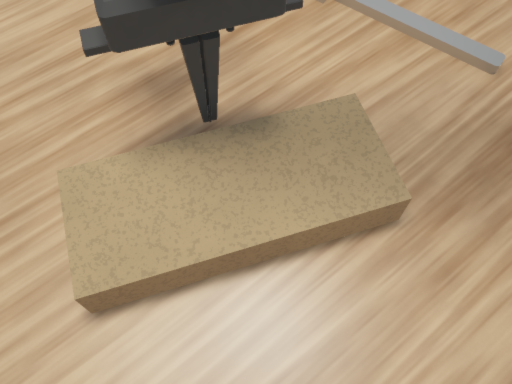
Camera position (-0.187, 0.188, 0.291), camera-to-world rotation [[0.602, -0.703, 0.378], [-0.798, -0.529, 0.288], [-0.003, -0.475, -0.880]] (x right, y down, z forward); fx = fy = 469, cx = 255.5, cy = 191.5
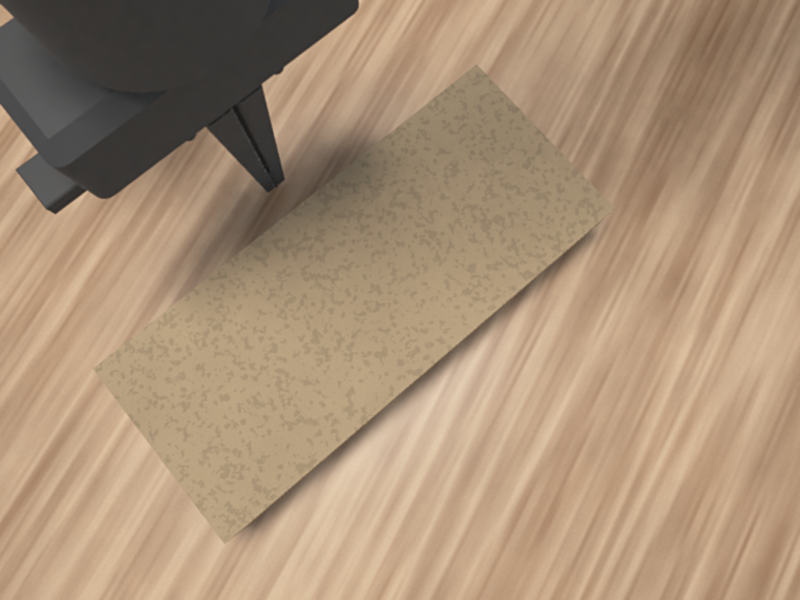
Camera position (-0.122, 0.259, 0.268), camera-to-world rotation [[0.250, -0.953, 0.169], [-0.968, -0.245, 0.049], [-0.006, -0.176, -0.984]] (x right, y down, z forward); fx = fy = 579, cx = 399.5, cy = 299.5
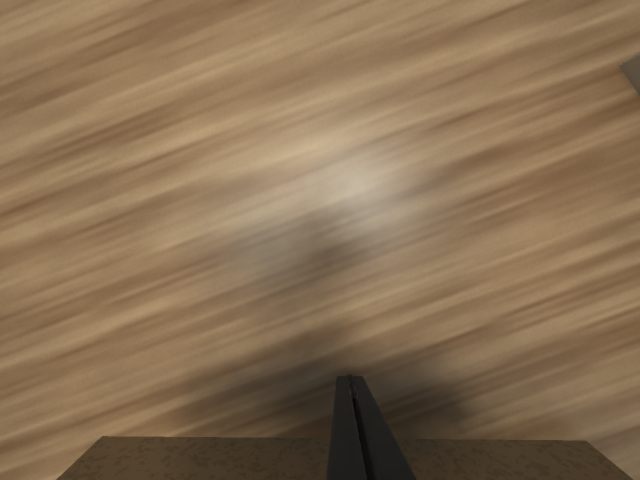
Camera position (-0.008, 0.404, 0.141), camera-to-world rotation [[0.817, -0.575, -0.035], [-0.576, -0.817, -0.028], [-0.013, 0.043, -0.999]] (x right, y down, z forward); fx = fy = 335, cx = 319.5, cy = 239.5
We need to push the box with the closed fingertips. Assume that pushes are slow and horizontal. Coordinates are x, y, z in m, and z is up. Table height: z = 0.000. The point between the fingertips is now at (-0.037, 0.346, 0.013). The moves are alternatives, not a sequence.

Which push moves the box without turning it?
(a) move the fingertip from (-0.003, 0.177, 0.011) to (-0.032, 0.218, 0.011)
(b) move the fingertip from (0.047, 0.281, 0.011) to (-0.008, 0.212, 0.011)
(a)

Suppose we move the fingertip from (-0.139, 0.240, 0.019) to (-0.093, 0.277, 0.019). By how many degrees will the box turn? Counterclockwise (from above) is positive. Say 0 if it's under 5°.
0

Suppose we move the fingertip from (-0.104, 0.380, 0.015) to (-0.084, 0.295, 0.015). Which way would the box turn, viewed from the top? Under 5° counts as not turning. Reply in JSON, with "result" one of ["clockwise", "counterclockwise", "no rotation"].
{"result": "counterclockwise"}

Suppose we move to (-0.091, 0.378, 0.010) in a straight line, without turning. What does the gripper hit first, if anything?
Nothing

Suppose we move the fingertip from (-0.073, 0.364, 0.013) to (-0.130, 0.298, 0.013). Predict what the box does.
It slides, and turns counterclockwise by about 35° (seen from above).
